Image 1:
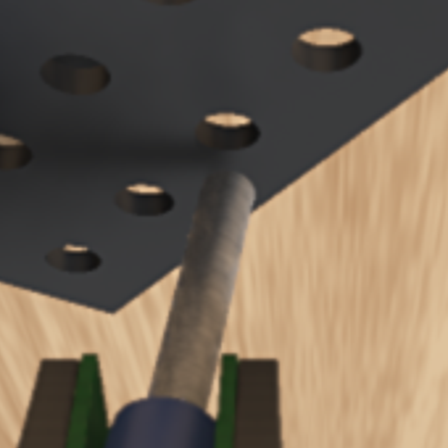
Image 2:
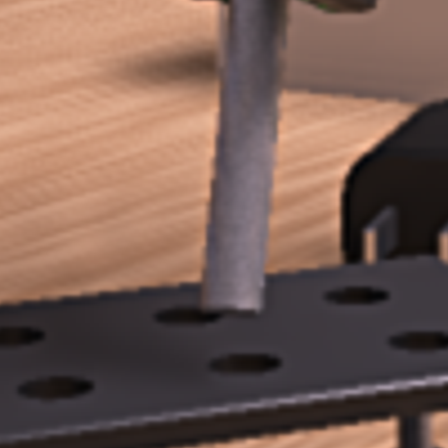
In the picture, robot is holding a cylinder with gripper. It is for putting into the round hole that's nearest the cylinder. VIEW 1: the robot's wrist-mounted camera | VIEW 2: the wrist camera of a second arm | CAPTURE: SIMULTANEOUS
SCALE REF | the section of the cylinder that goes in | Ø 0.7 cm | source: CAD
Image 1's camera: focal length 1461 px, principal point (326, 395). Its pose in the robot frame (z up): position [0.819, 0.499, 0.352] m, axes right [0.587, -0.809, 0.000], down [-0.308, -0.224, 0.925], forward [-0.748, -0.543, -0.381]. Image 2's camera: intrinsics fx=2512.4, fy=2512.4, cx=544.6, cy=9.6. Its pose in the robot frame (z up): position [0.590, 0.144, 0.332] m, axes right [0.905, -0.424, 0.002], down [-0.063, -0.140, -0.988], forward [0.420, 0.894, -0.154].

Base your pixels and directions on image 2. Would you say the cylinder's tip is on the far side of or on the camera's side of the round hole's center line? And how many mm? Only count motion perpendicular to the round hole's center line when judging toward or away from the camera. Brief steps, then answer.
Image 2: leading end at (229, 313), round hole at (245, 363)
Image 1: leading end at (228, 189), round hole at (227, 132)
Let g be the gap along the axis, d the offset away from image 2's camera, and s the offset to the right in image 2
s ≈ -1.7 mm
In image 2 it looks 5.8 mm out along the axis: 0.96 g + 0.29 d = 5.8
In image 1 it looks 7.3 mm out along the axis: 0.84 g - 0.41 d - 0.35 s = 7.3
Solving: g = 6.8 mm, d = -2.5 mm
So: 2.5 mm to the camera's side
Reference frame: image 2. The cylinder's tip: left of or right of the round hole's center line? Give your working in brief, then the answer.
Leading end at (229, 313), round hole at (245, 363)
Gap along the axis ≈ 6.8 mm
Pushed straight in, it lands at (230, 370)
Its miss has a component of 14.8 px left
Scale that way ≈ 8.77 px/mm
Offset = 14.8 / 8.77 = 1.7 mm
So: Left
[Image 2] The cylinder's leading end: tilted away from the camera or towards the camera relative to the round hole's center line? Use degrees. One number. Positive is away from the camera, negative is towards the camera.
-20
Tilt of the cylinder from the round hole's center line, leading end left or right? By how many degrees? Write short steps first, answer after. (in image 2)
Leading end at (229, 313)
30 mm back along its center line: (254, 55)
If it were straight, that would be at (224, 53)
The difference has a component of 29.9 px right
At about 8.82 px/mm, that's 29.9 / 8.82 = 3.4 mm
Its rear end leans asin(3.4 / 30) = 7° that way, so its leading end points left
So: 7° left
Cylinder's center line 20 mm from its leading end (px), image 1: (203, 293)
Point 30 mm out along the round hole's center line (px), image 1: (221, 340)
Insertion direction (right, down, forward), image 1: [0.00, -0.92, 0.38]
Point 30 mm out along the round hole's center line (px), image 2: (240, 108)
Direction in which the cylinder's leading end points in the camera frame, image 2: [-0.07, 0.98, -0.20]
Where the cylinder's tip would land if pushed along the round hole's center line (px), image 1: (229, 145)
